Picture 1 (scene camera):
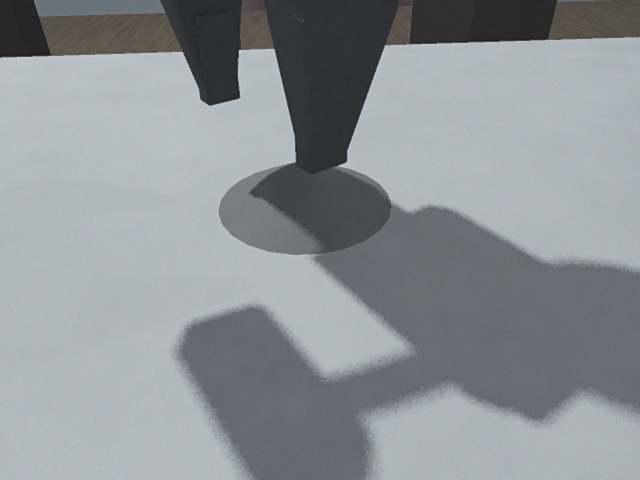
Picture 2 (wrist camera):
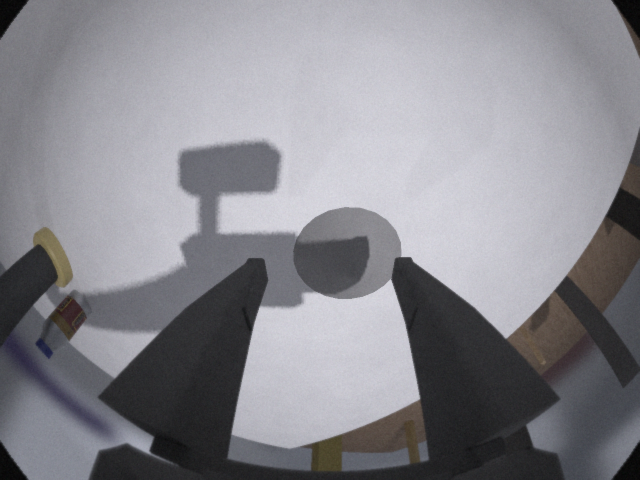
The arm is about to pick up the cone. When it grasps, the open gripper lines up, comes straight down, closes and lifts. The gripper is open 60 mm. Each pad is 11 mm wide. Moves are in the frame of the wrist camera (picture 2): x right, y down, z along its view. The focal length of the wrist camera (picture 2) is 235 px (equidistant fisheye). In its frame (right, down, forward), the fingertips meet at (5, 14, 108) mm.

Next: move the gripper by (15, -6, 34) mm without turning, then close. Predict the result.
It slips out of the fingers as they lift.
